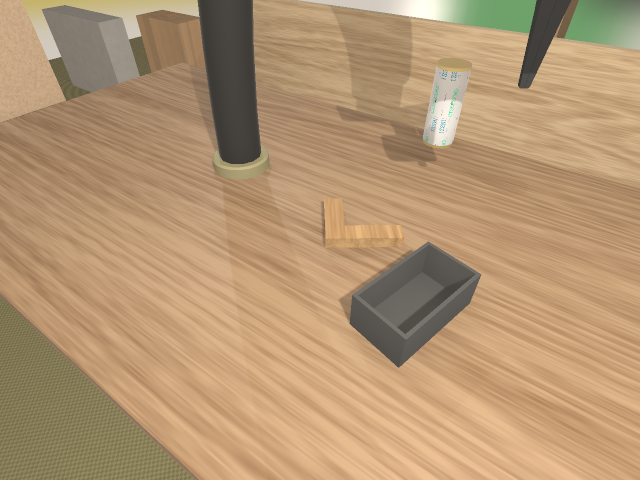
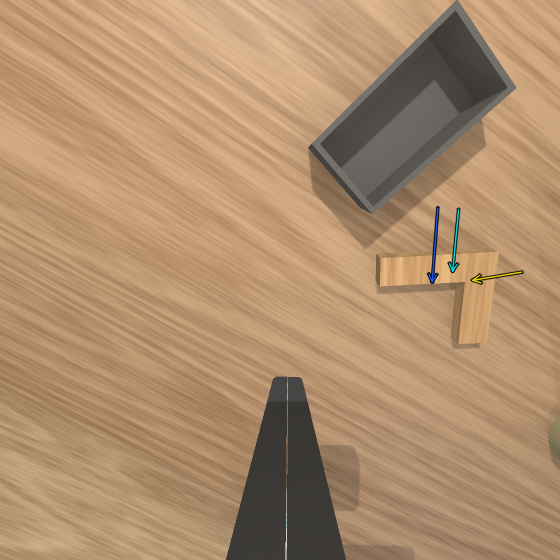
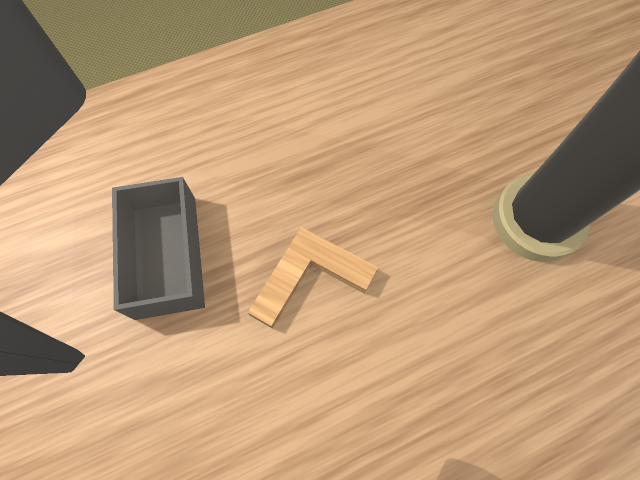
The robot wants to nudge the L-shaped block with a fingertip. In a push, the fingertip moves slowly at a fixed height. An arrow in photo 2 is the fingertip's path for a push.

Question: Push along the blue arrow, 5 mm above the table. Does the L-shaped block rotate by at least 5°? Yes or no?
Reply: Yes
